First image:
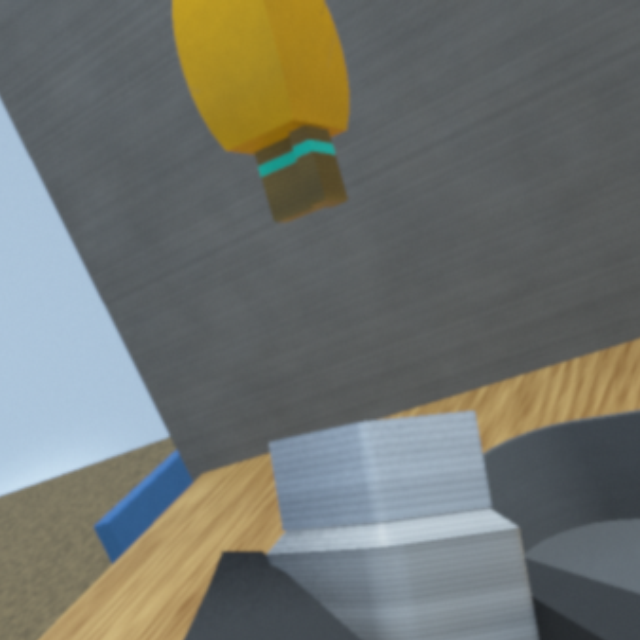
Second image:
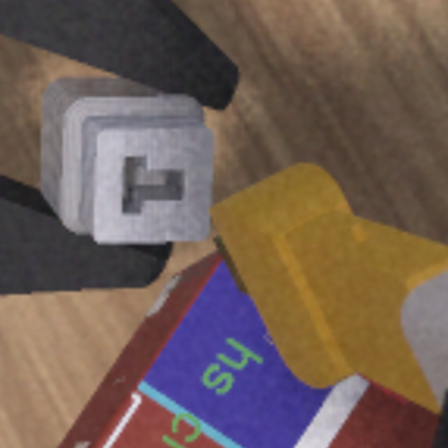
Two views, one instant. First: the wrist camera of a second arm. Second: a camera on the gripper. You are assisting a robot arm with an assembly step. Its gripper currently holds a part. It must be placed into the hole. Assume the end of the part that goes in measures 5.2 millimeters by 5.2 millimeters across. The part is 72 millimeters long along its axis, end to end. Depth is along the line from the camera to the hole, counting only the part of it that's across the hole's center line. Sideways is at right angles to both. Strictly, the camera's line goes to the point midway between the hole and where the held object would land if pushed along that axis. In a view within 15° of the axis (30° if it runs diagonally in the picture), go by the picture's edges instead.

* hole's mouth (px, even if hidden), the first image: (367, 427)
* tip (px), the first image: (307, 212)
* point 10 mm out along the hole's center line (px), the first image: (347, 308)
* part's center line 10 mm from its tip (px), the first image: (277, 103)
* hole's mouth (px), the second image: (153, 186)
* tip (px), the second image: (252, 250)
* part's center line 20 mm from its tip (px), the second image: (330, 283)
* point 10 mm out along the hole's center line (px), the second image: (179, 210)
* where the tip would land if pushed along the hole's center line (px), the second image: (193, 197)
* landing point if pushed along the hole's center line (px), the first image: (344, 433)

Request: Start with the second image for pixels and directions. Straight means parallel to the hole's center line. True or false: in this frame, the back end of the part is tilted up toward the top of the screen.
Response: True

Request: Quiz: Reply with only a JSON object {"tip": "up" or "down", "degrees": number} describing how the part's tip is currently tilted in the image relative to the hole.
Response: {"tip": "down", "degrees": 8}

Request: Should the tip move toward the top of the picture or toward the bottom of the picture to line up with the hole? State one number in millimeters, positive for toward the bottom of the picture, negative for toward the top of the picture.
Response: -1.1

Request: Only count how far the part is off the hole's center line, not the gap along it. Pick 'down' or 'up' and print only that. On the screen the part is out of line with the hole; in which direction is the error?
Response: down

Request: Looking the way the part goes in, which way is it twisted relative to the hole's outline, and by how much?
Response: Counterclockwise, 27°

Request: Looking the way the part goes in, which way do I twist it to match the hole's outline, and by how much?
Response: Clockwise, 27°

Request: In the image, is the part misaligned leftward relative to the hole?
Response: No

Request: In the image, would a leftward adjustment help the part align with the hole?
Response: Yes

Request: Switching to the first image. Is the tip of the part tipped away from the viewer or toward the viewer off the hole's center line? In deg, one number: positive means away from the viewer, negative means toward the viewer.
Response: 6

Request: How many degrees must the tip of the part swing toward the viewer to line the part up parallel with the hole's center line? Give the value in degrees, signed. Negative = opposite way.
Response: 6
